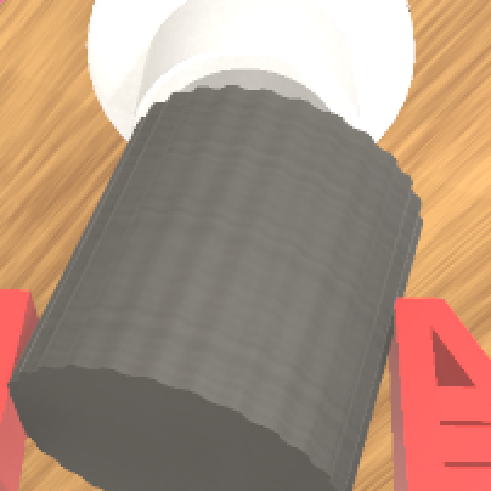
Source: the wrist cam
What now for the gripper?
Swing the held object's tail end 16.4° right and 18.8° towards the camera, pivoting on its leading end. Move the held object 3.2 mm left. Then guide it straight on.
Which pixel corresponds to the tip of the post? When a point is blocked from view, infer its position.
(246, 151)
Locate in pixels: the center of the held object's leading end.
(274, 188)
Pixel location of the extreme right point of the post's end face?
(358, 154)
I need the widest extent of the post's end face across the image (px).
224
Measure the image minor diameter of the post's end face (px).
184
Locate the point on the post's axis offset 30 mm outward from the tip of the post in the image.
(237, 340)
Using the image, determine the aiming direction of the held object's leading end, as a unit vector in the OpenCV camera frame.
[0.29, -0.73, 0.62]
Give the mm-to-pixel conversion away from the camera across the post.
7.3
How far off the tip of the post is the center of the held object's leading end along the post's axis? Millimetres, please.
7.3 mm
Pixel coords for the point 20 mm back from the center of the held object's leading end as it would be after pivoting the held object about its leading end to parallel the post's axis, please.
(273, 317)
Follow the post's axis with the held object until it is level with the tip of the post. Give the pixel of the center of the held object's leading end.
(274, 150)
